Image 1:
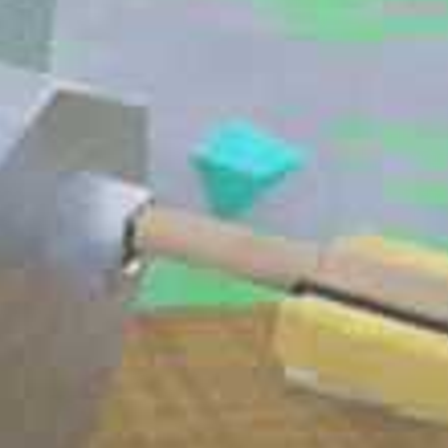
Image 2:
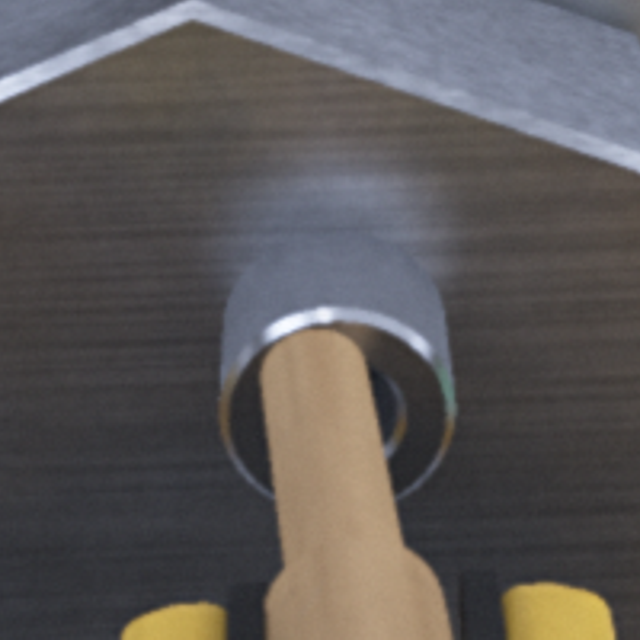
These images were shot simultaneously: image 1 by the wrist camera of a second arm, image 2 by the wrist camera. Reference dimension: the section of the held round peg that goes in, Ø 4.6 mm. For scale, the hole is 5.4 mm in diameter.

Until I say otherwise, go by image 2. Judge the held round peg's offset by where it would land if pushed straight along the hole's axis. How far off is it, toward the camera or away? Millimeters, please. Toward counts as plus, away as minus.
+2 mm
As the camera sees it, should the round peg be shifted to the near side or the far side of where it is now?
the far side
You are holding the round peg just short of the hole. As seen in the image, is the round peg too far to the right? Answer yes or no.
No
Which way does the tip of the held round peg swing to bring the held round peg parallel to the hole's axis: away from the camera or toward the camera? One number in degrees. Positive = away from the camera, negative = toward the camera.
0
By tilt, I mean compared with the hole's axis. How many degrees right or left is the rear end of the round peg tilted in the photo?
4° right.
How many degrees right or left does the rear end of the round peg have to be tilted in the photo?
4° left.
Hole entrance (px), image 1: (137, 243)
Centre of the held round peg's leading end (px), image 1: (139, 226)
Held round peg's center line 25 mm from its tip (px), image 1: (407, 300)
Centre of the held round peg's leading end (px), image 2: (313, 372)
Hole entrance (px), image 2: (337, 417)
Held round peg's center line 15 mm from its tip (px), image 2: (346, 574)
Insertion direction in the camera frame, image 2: [-0.03, -0.32, 0.95]
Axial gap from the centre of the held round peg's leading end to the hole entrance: 0 mm
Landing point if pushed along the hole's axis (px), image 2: (313, 369)
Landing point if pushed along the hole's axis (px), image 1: (136, 225)
